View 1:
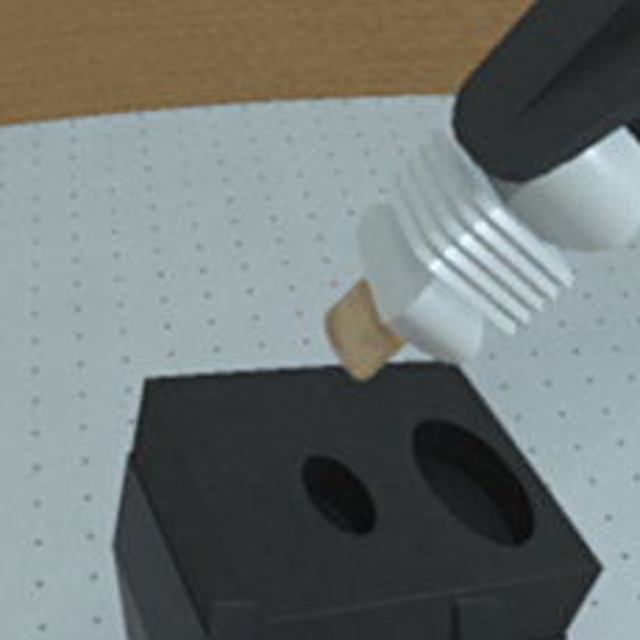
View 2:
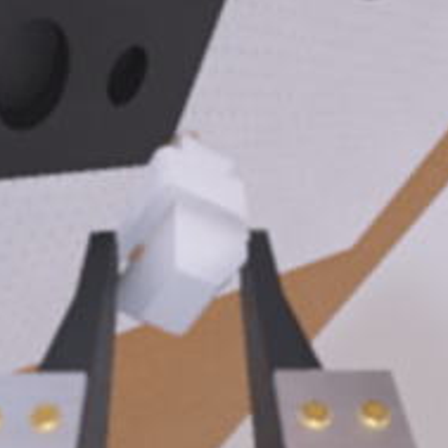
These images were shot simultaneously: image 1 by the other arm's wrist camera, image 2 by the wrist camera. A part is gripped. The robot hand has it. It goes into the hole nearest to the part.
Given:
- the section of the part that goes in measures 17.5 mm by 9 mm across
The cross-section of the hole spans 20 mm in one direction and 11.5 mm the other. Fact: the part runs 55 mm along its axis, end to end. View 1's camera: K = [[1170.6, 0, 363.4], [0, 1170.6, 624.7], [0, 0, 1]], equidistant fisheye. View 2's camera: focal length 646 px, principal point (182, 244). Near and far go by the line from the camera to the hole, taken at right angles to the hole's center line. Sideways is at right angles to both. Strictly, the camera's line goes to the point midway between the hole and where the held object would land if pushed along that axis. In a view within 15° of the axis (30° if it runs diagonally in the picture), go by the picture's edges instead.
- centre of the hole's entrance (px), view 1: (338, 494)
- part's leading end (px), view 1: (345, 346)
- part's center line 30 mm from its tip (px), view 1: (486, 218)
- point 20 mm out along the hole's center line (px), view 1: (370, 403)
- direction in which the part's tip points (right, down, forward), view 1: [-0.70, 0.56, 0.44]
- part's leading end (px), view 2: (177, 156)
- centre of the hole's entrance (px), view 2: (127, 76)
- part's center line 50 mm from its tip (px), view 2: (179, 286)
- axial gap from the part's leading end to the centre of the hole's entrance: 27 mm
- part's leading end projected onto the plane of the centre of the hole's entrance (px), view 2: (134, 94)
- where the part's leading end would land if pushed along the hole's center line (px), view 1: (304, 473)

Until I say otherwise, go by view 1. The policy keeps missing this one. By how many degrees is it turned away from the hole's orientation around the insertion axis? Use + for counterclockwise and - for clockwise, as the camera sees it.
-14°

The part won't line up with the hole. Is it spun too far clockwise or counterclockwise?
It's spun 14° too far clockwise.

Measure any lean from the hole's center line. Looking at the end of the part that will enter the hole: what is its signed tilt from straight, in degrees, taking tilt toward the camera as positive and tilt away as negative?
13°

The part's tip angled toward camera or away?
toward

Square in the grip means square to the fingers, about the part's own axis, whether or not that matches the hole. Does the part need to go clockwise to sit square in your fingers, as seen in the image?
No

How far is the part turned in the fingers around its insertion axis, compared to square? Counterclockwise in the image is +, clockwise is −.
-30°

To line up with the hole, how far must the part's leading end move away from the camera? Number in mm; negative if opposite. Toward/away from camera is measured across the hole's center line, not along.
-2

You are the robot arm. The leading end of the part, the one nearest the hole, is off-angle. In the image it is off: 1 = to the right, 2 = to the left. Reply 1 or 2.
2
